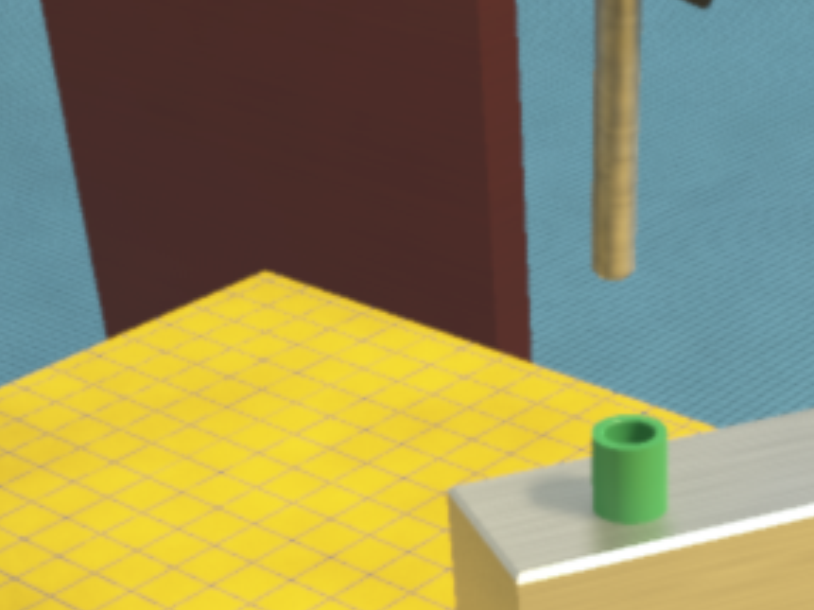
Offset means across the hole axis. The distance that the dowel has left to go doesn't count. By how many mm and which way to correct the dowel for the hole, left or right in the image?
1.8 mm right
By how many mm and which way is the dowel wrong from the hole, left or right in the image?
1.8 mm left
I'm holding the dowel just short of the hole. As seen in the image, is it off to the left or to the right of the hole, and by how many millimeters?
To the left, 1.8 mm
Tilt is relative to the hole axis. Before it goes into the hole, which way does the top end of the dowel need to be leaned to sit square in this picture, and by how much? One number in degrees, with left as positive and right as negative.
1.9°
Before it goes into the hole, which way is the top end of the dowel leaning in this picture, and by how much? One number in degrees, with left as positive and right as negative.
-1.9°
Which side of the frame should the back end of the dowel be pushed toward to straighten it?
Left
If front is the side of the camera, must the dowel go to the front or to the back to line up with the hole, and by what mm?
To the front, 3.4 mm.
